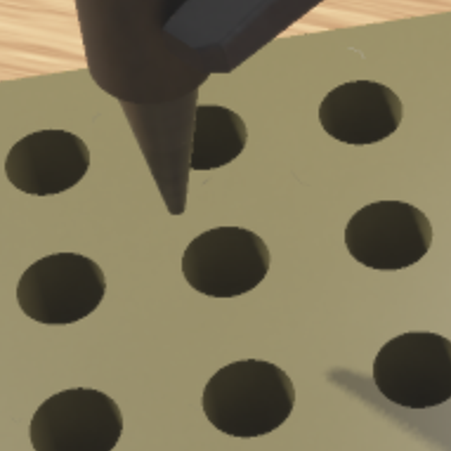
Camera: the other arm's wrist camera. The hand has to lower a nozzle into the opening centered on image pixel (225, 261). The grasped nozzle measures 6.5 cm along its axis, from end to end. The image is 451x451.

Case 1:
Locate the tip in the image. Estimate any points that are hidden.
[176, 208]
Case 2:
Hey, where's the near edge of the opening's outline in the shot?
[232, 296]
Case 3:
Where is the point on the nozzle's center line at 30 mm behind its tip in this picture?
[149, 35]
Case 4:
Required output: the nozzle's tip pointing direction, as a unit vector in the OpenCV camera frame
[0.01, 0.57, 0.82]
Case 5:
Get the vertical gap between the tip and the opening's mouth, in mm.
22 mm
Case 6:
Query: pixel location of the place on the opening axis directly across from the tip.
[207, 150]
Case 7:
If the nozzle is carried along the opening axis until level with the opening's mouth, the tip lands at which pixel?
[197, 317]
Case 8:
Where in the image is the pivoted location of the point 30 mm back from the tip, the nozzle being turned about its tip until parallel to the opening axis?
[143, 32]
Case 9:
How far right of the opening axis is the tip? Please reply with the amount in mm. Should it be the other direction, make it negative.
-5
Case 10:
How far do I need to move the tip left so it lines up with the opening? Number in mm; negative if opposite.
-5
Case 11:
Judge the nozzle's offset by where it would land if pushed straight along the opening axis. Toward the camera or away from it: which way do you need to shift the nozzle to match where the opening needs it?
Away
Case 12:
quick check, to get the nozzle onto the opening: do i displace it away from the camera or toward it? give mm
away from the camera, 8 mm
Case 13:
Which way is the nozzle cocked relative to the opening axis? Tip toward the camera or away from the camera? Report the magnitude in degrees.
Away, 1°
